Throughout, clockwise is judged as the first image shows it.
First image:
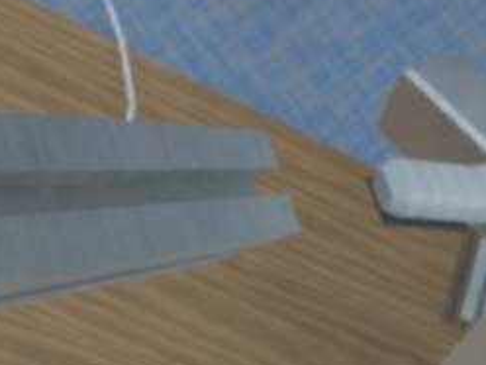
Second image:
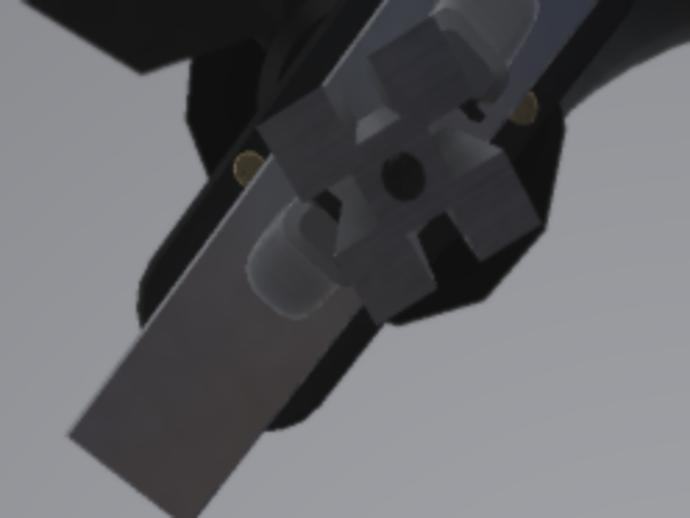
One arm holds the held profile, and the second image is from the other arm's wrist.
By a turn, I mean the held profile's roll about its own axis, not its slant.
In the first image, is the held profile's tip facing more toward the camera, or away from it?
Away

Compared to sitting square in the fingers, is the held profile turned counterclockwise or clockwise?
Counterclockwise

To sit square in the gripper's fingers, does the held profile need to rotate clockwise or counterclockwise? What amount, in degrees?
Clockwise, 18.2°
